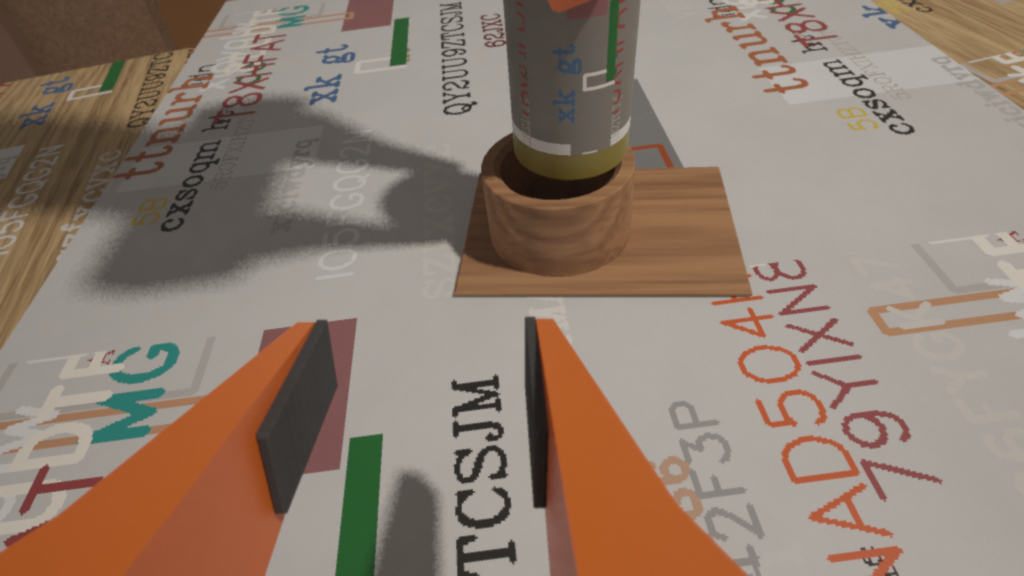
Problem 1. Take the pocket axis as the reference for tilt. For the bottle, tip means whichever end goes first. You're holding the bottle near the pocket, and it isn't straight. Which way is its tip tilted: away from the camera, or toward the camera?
away

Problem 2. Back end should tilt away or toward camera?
away

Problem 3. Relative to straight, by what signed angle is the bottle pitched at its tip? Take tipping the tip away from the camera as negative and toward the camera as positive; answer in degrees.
-2°

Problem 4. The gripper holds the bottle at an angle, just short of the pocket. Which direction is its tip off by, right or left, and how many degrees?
Left, 2 degrees

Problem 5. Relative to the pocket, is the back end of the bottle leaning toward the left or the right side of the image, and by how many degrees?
Toward the right side, 2 degrees

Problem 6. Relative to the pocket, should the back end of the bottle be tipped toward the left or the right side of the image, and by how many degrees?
Toward the left side, 2 degrees

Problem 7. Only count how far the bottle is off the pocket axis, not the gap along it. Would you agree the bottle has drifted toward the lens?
No

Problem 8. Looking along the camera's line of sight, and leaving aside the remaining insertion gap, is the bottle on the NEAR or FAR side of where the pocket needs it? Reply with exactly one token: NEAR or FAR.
FAR

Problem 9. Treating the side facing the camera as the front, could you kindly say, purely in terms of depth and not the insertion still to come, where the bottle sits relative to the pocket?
Behind it

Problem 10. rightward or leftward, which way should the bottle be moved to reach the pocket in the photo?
leftward

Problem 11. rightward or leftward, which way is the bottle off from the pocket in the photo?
rightward

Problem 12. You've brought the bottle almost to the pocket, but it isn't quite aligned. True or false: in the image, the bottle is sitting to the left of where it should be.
False
